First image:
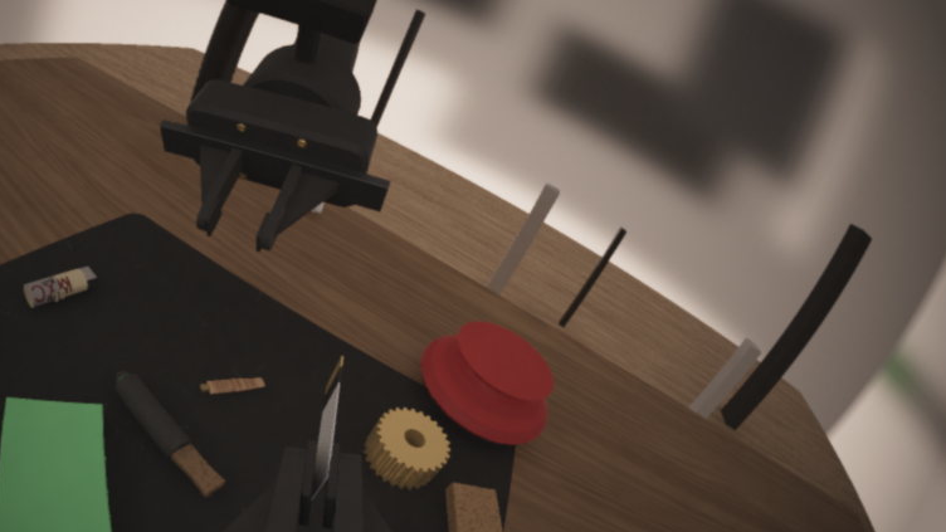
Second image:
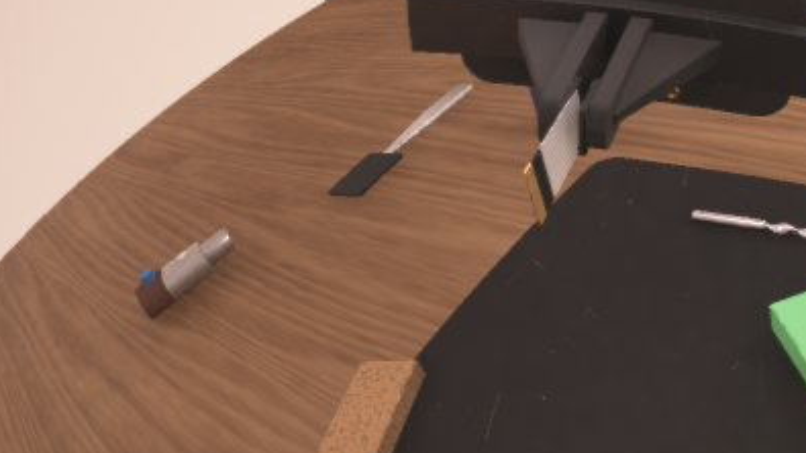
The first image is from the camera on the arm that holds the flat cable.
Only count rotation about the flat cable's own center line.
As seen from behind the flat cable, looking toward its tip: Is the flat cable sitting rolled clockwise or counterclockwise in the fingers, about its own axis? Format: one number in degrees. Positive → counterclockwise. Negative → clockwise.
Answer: -15
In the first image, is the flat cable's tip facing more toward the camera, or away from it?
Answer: away
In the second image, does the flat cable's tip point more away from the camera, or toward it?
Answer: toward
